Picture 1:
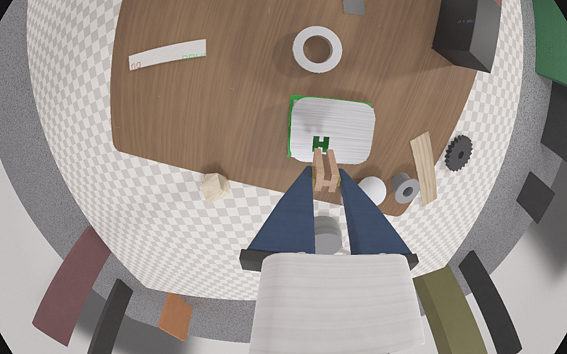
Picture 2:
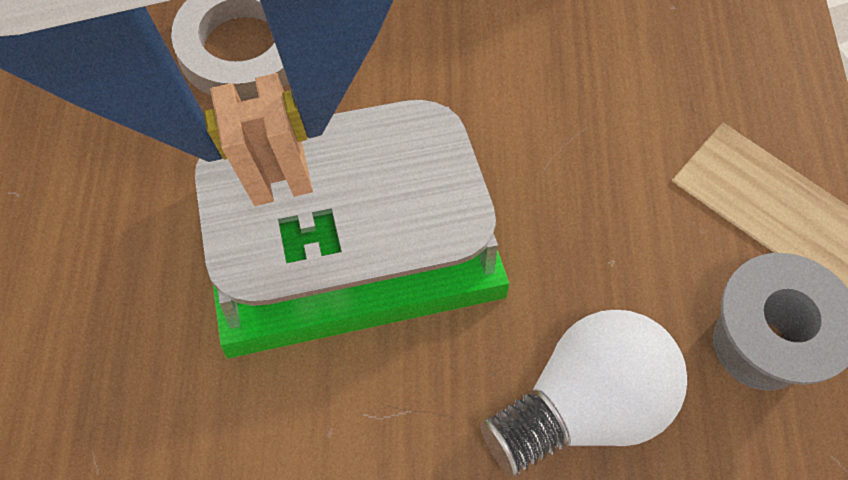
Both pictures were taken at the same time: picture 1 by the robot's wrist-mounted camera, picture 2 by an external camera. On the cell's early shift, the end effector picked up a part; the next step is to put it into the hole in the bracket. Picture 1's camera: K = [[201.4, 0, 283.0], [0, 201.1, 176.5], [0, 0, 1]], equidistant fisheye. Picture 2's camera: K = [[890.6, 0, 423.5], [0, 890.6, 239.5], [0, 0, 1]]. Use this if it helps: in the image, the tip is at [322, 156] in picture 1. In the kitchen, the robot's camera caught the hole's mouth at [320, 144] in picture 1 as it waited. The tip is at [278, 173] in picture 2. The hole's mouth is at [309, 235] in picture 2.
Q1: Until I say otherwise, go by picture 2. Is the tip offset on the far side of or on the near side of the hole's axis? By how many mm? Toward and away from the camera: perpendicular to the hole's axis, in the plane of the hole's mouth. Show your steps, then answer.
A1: Picture 2: tip at [278, 173], hole at [309, 235]
Picture 1: tip at [322, 156], hole at [320, 144]
Let g be the gap along the axis, d the offset away from picture 2's camera, and s the offset to the right in picture 2
s ≈ -4.5 mm
In picture 2 it looks 16.4 mm out along the axis: 0.59 g + 0.81 d + 0.01 s = 16.4
In picture 1 it looks 8.3 mm out along the axis: 0.31 g - 0.7 d + 0.64 s = 8.3
Solving: g = 31.0 mm, d = -2.3 mm
Answer: 2.3 mm to the near side
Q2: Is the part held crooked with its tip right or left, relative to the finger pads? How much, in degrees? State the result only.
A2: 0°
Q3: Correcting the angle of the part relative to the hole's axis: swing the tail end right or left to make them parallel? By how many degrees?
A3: 5° right
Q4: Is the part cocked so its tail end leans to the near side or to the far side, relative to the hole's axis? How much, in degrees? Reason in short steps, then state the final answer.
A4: If it were straight, the part would be seen about 40° from end-on
It's seen about 26° from end-on
Its tail end leans 40 - 26 = 14° to the near side, so its tip points to the far side
Answer: 14° to the near side
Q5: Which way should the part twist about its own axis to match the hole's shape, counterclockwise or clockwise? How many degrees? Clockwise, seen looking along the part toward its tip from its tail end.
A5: 0°
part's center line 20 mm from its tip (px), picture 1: [324, 171]
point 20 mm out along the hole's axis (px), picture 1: [325, 150]
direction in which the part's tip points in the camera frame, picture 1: [0.08, -0.62, 0.78]
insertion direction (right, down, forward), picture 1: [-0.02, -0.40, 0.92]
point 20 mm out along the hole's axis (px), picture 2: [300, 190]
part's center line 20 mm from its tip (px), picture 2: [262, 137]
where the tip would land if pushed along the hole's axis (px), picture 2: [294, 244]
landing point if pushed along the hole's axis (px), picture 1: [315, 146]
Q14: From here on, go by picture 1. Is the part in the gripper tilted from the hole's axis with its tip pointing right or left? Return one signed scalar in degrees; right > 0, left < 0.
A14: 5
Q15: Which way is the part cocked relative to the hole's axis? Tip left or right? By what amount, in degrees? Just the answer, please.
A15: 5° right
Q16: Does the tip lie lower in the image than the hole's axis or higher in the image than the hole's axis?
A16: lower
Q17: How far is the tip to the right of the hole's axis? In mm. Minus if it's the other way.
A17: -4.6
